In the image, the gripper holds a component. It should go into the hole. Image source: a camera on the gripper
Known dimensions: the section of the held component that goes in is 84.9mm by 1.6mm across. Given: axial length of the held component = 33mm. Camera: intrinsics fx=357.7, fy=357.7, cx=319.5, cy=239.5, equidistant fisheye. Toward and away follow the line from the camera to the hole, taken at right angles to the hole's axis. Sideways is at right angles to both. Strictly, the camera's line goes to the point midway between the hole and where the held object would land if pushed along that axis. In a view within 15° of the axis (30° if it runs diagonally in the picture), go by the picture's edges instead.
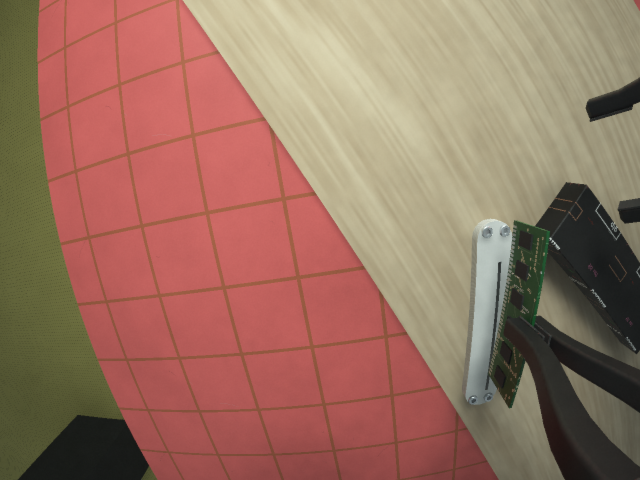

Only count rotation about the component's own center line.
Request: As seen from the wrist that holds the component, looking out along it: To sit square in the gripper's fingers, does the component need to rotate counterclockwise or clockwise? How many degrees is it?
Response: Counterclockwise, 1 deg
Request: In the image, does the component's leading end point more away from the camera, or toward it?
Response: Away
